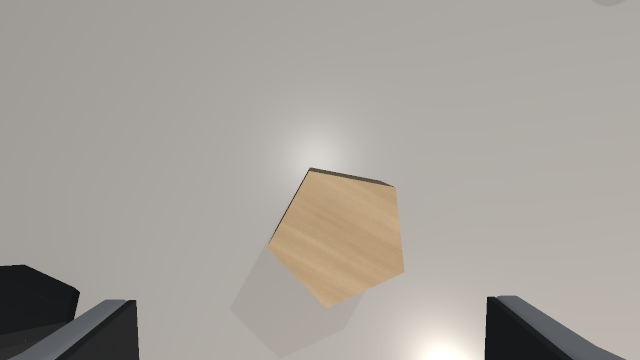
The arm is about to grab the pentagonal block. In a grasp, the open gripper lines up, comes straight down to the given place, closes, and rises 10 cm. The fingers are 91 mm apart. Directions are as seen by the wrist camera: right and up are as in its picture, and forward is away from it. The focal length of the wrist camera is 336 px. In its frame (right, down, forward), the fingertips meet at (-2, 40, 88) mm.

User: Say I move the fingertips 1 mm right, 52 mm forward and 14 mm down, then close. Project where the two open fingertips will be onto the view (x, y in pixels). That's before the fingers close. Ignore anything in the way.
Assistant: (207, 309) and (425, 307)

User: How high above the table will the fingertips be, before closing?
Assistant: 9 mm

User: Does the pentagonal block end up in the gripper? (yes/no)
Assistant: no

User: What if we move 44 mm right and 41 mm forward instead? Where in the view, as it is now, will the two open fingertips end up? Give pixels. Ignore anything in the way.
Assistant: (310, 284) and (544, 282)

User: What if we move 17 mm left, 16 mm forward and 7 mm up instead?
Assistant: (111, 289) and (406, 286)

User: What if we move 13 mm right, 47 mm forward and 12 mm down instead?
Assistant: (235, 310) and (459, 308)
